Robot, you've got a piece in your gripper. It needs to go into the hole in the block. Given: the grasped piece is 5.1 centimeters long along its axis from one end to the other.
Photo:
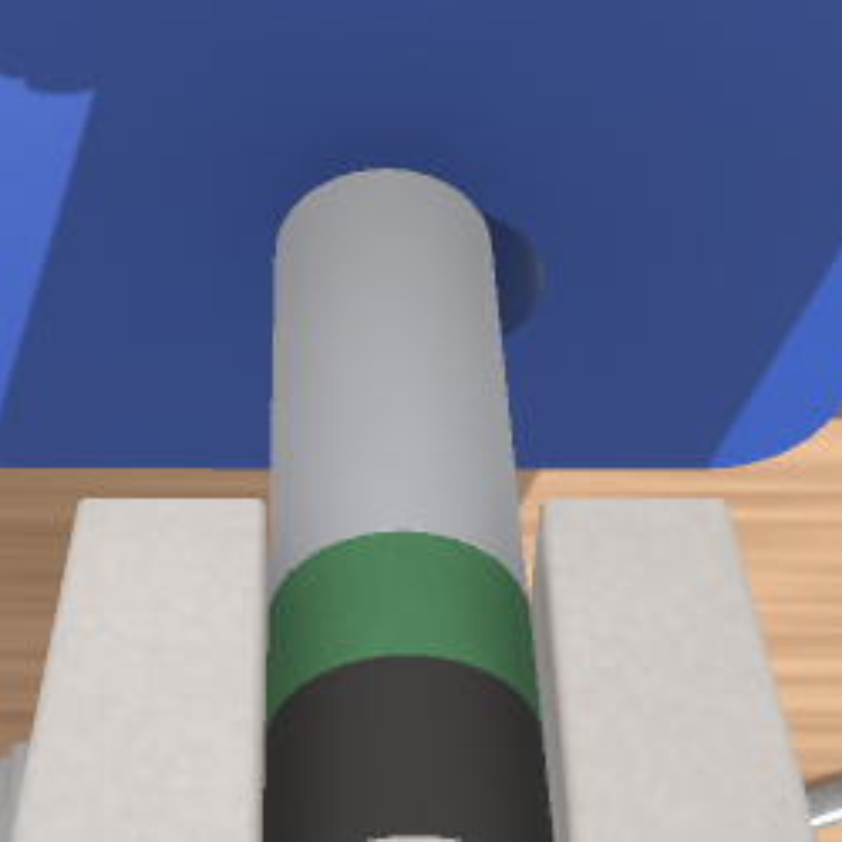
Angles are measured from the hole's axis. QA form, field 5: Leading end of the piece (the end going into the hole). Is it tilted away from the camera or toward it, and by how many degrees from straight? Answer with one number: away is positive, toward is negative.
8°
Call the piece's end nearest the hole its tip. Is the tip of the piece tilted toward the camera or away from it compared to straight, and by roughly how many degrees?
Away from the camera, 8°
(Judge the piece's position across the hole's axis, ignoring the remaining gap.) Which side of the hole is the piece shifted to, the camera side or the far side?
The camera side, 6.7 mm.
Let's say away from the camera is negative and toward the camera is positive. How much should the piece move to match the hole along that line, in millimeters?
-6.7 mm
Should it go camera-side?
No.
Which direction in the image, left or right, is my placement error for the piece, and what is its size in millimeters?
Left, 3.0 mm
